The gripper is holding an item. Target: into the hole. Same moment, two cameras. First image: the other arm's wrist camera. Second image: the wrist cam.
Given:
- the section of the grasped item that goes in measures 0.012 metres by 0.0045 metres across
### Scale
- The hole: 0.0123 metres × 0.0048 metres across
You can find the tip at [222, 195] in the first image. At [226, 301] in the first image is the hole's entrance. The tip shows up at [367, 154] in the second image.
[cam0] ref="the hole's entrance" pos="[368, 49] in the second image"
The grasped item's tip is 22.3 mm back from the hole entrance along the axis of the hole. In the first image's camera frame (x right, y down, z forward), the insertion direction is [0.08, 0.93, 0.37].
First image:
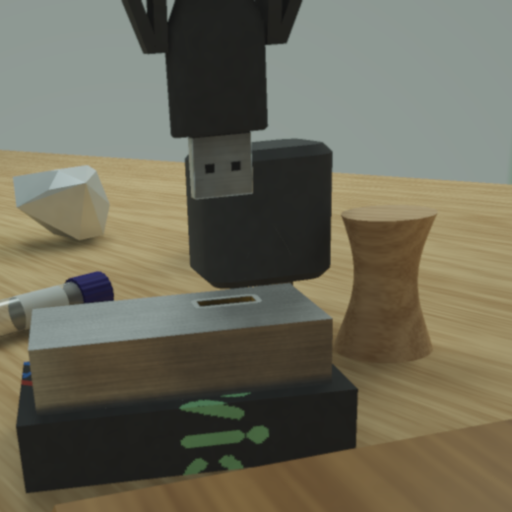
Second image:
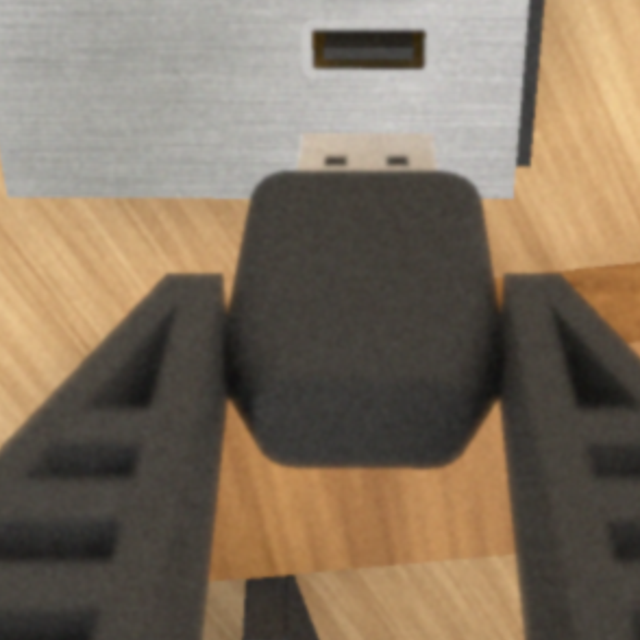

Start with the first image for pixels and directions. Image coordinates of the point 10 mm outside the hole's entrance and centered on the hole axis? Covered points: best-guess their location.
[224, 255]

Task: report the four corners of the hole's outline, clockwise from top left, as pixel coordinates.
[196, 301], [251, 295], [256, 301], [199, 307]

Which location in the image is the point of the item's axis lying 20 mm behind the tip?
[216, 91]

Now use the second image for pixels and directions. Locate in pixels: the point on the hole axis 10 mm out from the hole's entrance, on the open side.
[368, 92]

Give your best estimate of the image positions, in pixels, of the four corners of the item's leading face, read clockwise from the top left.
[300, 131], [433, 132], [432, 176], [302, 175]

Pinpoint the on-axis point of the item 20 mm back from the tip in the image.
[364, 274]

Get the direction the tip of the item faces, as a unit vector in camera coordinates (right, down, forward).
[0.01, -0.46, 0.89]

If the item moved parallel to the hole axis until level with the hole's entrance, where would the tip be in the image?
[367, 48]

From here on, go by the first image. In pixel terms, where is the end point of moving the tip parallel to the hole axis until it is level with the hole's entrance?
[225, 301]

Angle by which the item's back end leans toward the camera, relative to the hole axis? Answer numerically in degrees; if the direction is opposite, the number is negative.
-3

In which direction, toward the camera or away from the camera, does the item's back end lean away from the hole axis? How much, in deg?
3° away

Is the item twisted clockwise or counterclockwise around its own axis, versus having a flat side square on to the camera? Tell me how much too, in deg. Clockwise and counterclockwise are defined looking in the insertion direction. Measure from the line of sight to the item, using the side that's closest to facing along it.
11° counterclockwise

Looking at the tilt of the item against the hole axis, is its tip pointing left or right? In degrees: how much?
1° right

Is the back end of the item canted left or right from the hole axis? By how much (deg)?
1° left
